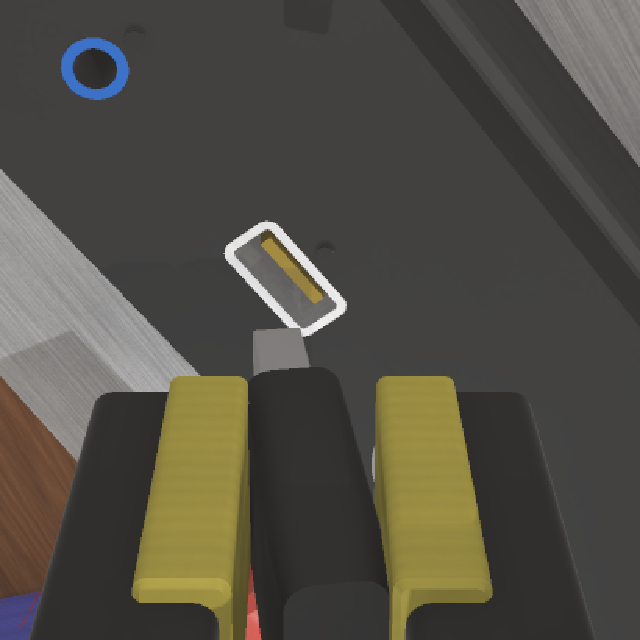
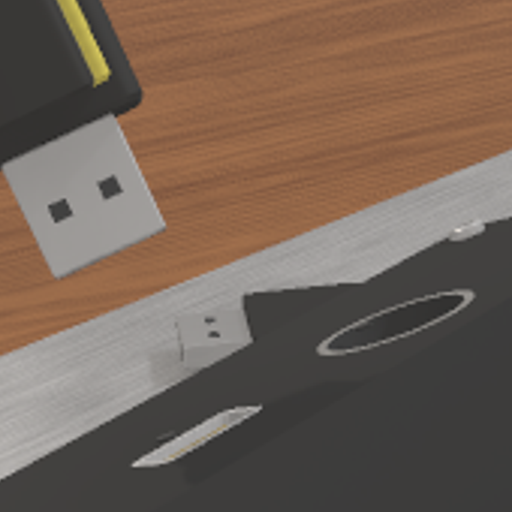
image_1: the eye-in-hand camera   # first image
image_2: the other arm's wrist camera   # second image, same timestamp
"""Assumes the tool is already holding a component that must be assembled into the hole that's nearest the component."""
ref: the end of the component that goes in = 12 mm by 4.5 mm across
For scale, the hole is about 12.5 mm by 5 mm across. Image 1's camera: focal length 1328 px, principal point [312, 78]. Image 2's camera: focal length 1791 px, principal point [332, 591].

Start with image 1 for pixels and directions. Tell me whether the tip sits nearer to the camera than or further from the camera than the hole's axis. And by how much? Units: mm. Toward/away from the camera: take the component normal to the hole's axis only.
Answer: Nearer, 1.2 mm
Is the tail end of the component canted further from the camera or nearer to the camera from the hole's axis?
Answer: Nearer
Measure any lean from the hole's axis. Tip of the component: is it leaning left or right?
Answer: Left.
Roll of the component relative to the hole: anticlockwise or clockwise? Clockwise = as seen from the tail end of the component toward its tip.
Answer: Clockwise
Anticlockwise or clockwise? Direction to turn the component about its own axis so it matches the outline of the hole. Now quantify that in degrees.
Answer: Anticlockwise, 37°
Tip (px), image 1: [277, 383]
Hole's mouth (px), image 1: [285, 279]
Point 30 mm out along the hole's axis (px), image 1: [280, 463]
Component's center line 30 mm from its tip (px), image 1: [322, 608]
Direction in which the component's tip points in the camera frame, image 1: [-0.13, -0.33, 0.93]
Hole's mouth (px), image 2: [197, 436]
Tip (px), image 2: [112, 254]
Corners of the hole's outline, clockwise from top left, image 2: [138, 462], [225, 413], [255, 409], [168, 460]
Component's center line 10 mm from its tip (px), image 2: [67, 159]
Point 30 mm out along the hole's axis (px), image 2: [84, 152]
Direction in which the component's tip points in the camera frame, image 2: [0.42, 0.89, 0.18]
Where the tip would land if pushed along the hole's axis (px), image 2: [187, 441]
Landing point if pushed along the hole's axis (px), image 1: [281, 270]
